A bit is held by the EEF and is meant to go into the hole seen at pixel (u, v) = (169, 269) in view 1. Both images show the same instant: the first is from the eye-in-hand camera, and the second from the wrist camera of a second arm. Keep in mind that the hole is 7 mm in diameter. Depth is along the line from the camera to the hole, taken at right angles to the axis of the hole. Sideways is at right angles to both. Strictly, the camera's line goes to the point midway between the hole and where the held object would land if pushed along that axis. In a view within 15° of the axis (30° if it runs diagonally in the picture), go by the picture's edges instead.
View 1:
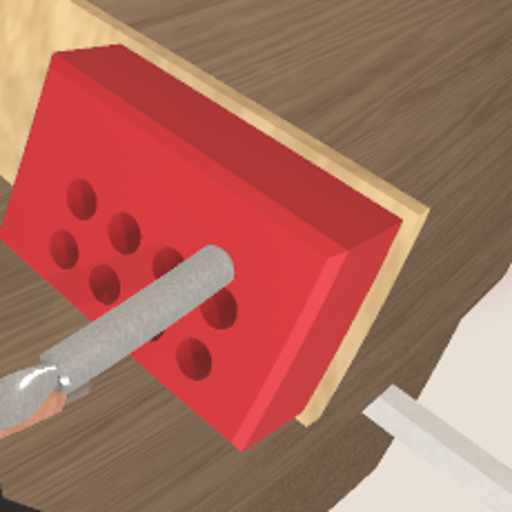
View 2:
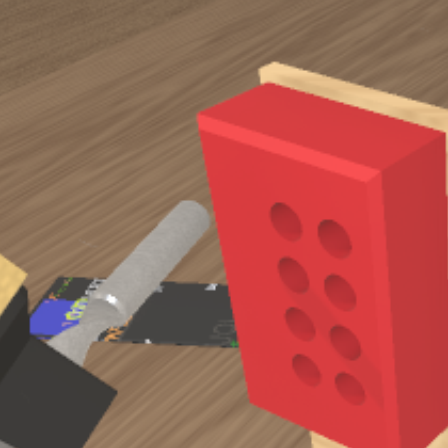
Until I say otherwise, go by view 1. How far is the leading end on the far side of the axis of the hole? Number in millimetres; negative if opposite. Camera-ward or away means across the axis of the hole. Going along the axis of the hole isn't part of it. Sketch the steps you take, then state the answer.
View 1: leading end at (221, 261), hole at (169, 269)
View 2: leading end at (194, 214), hole at (293, 275)
Let g be the gap along the axis, d the offset away from view 1's camera, and s the offset downward in view 1
s ≈ 1.8 mm
In view 1 it looks -6.8 mm out along the axis: 0.67 g + 0.74 d - 0.01 s = -6.8
In view 2 it looks 7.6 mm out along the axis: 0.8 g - 0.12 d - 0.59 s = 7.6
Solving: g = 8.3 mm, d = -16.7 mm
Answer: -16.7
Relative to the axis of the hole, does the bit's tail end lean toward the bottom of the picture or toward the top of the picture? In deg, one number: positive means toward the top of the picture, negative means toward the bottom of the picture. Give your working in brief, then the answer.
Leading end at (221, 261)
30 mm back along its center line: (43, 380)
If it were straight, that would be at (61, 324)
The difference has a component of 49.4 px toward the bottom of the picture
At about 8.34 px/mm, that's 49.4 / 8.34 = 5.9 mm
Its tail end leans asin(5.9 / 30) = 11° that way, so its leading end points toward the top of the picture
Answer: -11
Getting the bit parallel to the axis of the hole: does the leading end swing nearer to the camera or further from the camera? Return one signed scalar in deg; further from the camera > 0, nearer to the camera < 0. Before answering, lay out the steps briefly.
If it were straight, the bit would be seen about 40° from end-on
It's seen about 57° from end-on
Its tail end leans 57 - 40 = 17° further from the camera, so its leading end points nearer to the camera
Answer: 17
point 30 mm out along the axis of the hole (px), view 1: (23, 322)
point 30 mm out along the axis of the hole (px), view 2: (160, 361)
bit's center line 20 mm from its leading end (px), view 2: (135, 279)
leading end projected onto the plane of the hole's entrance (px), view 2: (230, 195)
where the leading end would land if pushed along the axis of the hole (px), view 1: (256, 246)
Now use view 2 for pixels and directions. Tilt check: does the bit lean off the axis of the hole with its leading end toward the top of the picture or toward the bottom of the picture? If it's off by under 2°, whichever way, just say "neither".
up
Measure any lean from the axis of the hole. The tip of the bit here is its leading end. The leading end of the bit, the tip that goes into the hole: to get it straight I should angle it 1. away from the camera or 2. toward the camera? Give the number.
2
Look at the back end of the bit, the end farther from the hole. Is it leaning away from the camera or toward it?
Toward it
